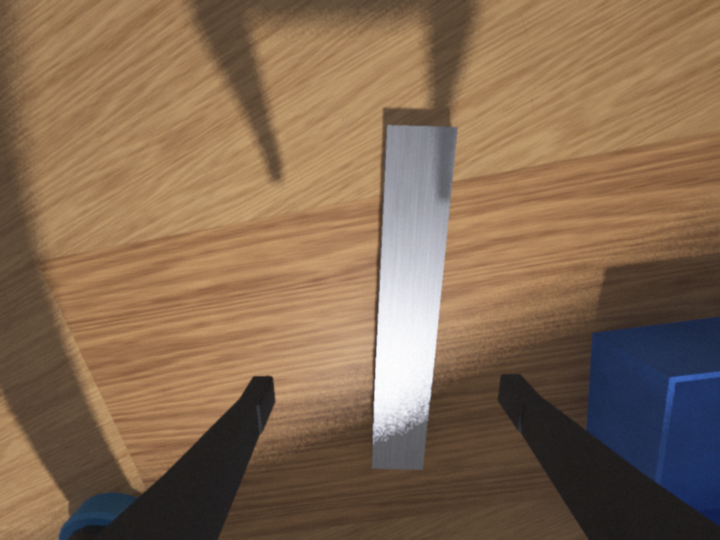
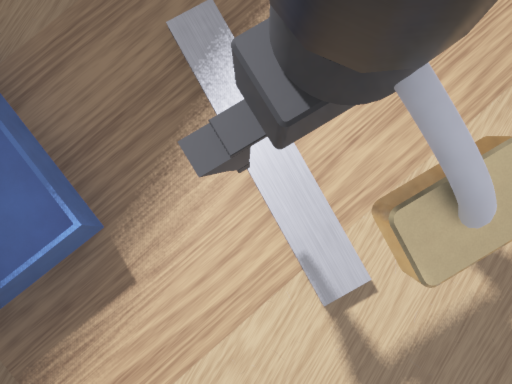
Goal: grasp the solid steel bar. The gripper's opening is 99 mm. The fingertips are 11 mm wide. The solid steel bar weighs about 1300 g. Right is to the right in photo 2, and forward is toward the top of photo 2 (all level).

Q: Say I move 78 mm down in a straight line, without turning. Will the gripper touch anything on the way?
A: No
